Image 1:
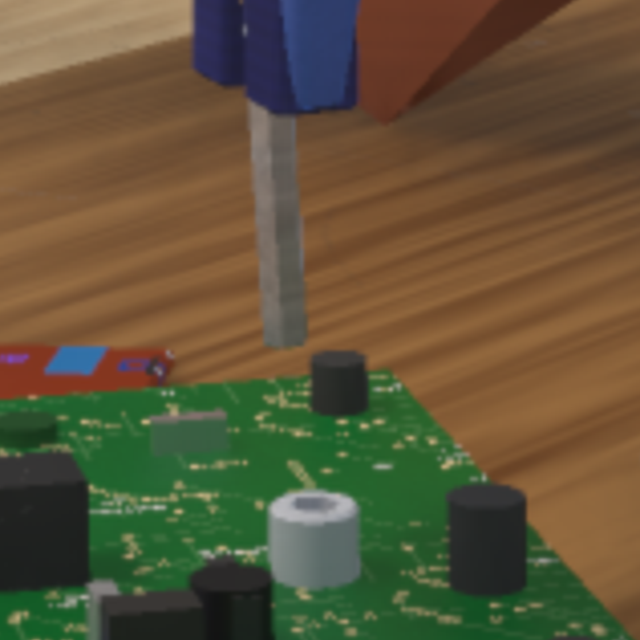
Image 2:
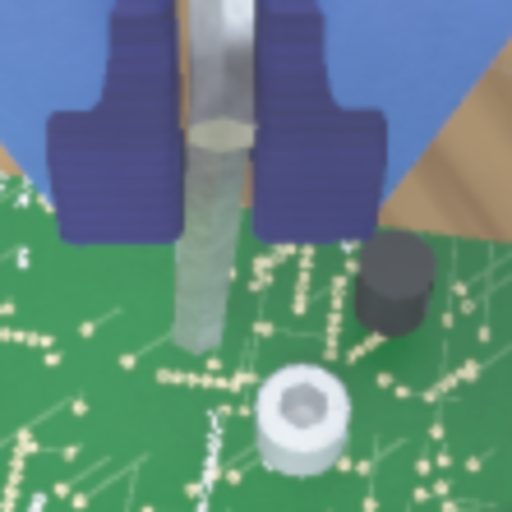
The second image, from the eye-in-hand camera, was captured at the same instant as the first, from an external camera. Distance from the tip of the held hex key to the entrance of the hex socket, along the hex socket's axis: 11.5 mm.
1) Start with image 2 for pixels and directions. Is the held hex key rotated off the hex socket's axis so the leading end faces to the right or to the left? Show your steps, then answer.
Leading end at (196, 330)
30 mm back along its center line: (217, 138)
If it were straight, that would be at (188, 107)
The difference has a component of 30.6 px to the right
At about 17.03 px/mm, that's 30.6 / 17.03 = 1.8 mm
Its back end leans asin(1.8 / 30) = 3° that way, so its leading end points to the left
=> left

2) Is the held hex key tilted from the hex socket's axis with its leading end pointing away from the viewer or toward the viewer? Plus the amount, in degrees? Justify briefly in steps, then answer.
If it were straight, the held hex key would be seen about 26° from end-on
It's seen about 22° from end-on
Its back end leans 26 - 22 = 4° toward the viewer, so its leading end points away from the viewer
=> away, 4 degrees

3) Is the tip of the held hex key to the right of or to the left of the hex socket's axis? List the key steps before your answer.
Leading end at (196, 330), hex socket at (303, 405)
Gap along the axis ≈ 11.5 mm
Pushed straight in, it lands at (198, 392)
Its miss has a component of 105.1 px to the left
Scale that way ≈ 12.41 px/mm
Offset = 105.1 / 12.41 = 8.5 mm
=> left

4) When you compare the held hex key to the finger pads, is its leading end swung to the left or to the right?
left

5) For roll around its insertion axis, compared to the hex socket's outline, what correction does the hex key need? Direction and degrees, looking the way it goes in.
Clockwise 10°

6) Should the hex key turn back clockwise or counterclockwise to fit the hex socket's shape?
clockwise

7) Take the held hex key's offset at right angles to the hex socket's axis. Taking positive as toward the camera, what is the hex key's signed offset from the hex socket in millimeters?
-0.8 mm

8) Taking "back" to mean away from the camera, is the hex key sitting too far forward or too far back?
too far back

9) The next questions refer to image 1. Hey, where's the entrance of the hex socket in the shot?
(313, 504)

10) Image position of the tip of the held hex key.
(286, 342)

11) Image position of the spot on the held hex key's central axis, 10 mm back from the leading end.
(279, 229)

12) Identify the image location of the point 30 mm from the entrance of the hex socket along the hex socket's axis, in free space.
(307, 150)

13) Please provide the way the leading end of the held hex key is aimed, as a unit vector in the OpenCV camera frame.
[0.07, 0.98, 0.18]

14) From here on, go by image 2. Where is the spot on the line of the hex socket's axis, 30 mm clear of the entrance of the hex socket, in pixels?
(322, 220)

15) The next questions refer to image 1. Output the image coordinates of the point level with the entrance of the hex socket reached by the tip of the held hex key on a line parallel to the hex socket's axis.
(288, 473)

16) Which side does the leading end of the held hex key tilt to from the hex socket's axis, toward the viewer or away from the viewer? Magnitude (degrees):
away, 5 degrees

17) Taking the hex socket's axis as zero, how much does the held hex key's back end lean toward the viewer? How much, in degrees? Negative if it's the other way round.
5
